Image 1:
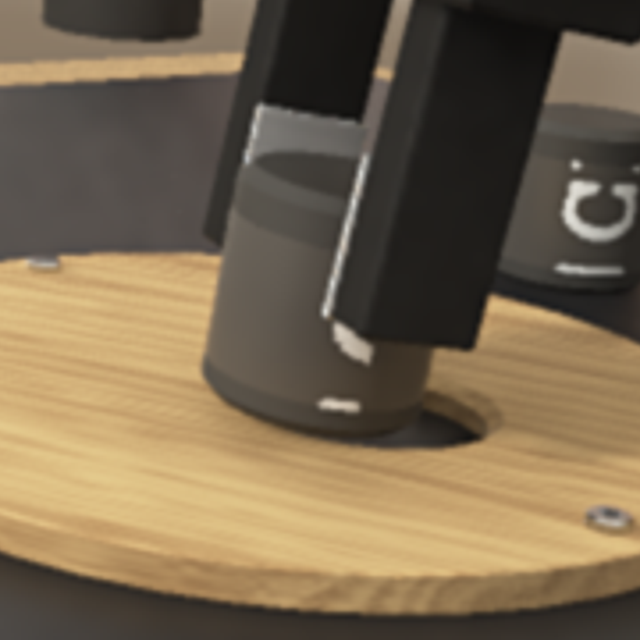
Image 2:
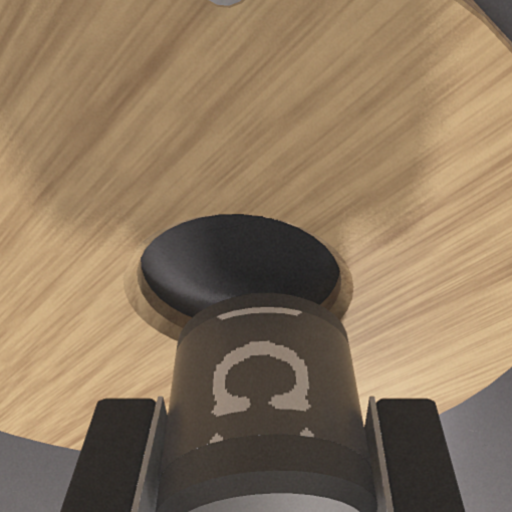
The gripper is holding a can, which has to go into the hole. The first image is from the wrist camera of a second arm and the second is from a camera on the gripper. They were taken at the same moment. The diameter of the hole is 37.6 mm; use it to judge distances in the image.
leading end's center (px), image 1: [307, 400]
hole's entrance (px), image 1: [367, 401]
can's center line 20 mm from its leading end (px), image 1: [334, 273]
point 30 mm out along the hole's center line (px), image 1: [390, 211]
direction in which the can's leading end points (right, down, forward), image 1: [-0.17, 0.93, 0.33]
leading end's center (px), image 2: [263, 342]
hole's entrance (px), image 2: [239, 295]
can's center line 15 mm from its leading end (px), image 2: [265, 412]
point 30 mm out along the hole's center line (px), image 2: [227, 466]
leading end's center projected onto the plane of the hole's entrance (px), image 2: [263, 332]
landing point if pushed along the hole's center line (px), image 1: [305, 414]
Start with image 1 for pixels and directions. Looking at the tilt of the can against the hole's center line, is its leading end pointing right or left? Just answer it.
left
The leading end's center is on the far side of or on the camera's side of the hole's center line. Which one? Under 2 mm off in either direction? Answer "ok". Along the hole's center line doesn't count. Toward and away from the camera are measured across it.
camera's side
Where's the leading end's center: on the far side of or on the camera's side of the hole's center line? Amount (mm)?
9.5 mm to the camera's side
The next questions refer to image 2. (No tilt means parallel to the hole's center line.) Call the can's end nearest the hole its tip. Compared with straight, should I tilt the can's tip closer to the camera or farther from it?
Closer to the camera.
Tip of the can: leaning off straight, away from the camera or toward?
Away
